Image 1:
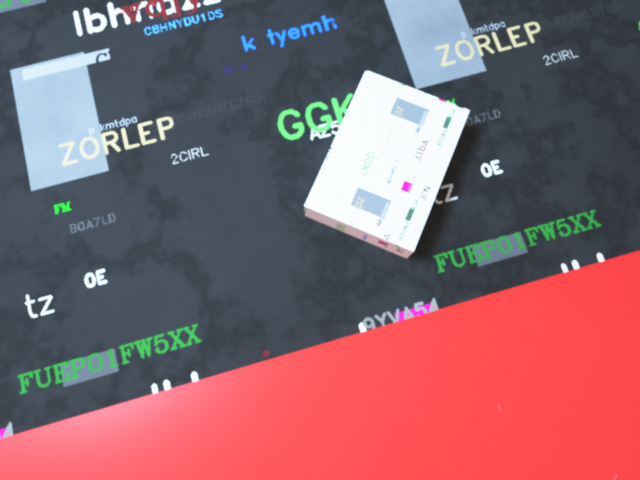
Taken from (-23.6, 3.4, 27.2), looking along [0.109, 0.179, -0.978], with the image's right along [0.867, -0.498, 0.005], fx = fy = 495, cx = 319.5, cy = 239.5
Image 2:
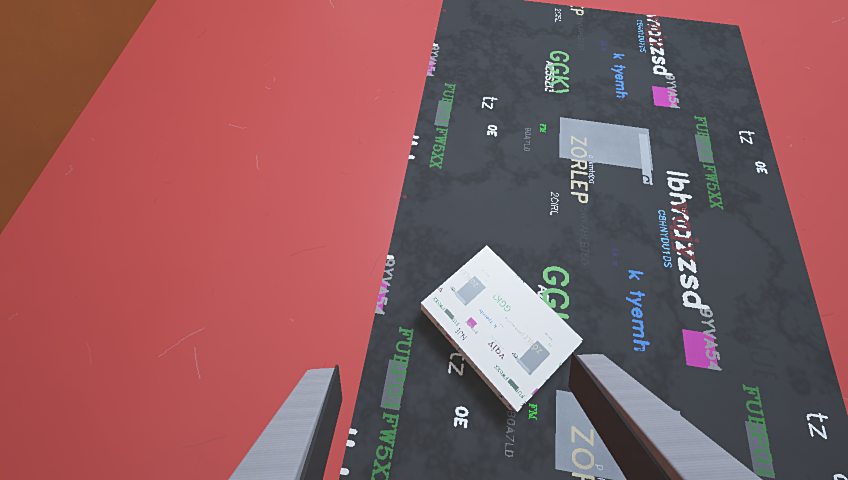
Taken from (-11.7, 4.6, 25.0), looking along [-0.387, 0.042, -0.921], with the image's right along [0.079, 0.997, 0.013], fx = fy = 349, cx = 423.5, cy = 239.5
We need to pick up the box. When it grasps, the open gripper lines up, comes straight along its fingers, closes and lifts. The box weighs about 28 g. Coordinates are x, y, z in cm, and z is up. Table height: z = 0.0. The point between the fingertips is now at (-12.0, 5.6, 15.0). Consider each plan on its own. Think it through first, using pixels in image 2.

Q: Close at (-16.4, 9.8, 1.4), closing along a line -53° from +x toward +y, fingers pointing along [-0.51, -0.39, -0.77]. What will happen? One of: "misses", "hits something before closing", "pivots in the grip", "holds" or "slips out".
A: Open fingertips: (458, 338) and (521, 278)
Their height above the table: 1.4 cm
Way in: a finger hits the box at (473, 352).
Answer: hits something before closing

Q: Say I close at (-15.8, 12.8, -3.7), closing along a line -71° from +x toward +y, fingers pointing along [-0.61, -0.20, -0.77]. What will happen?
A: Open fingertips: (483, 339) and (549, 309)
Their height above the table: -3.7 cm
Way in: a finger hits the box at (524, 403).
Answer: A finger hits the box on the way in.
